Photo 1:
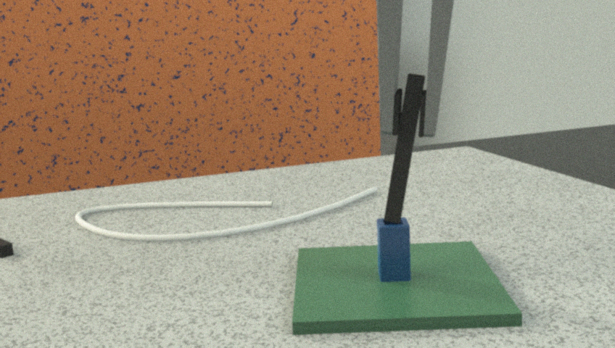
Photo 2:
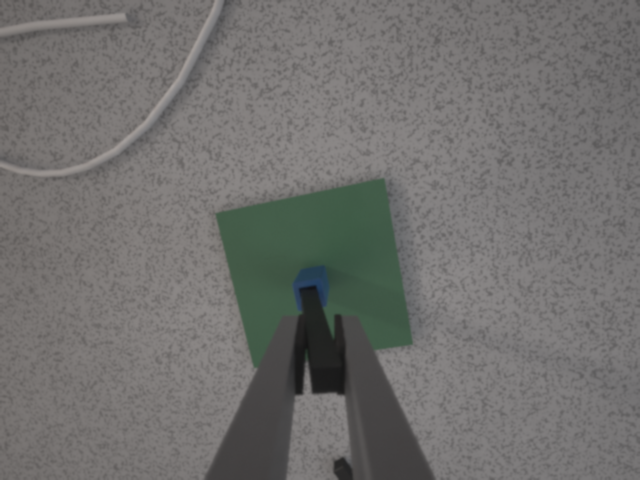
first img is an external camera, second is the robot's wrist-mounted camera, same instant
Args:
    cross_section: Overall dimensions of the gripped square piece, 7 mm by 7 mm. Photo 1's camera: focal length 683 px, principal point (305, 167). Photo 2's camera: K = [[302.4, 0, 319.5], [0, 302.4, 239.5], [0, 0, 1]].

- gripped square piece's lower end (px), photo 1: (392, 220)
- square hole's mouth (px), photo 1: (392, 221)
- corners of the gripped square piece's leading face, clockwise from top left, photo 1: (385, 217), (400, 220), (399, 224), (383, 221)
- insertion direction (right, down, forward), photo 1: [0.05, 0.98, 0.21]
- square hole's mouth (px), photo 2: (309, 295)
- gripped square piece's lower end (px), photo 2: (308, 297)
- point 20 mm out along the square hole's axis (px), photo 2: (303, 312)
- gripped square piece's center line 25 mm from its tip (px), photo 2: (313, 317)
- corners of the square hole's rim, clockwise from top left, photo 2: (298, 288), (316, 284), (320, 302), (302, 305)
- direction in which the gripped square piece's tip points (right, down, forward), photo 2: [-0.10, -0.11, 0.99]
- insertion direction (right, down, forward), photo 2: [0.08, -0.15, 0.99]
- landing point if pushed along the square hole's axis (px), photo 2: (309, 296)
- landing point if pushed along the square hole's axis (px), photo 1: (392, 222)
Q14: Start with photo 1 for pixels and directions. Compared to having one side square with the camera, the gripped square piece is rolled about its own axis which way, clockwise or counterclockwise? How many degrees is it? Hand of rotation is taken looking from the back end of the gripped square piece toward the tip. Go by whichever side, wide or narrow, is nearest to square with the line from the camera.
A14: Can't tell exactly from this view: somewhere between 13 deg clockwise and 16 deg counterclockwise. I'd look again from closer, or from another side.
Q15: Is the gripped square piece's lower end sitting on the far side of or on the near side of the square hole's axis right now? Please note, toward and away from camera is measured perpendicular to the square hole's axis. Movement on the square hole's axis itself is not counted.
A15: near side
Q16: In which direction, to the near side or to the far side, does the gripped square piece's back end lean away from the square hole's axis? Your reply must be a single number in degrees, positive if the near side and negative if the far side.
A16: -1
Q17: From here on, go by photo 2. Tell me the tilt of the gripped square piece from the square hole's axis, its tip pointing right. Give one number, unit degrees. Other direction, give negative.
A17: -9
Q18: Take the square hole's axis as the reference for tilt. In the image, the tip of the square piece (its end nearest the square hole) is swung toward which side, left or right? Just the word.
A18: left
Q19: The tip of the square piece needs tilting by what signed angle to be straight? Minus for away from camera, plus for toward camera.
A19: +6°
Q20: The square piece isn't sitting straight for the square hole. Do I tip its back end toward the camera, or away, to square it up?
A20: Away
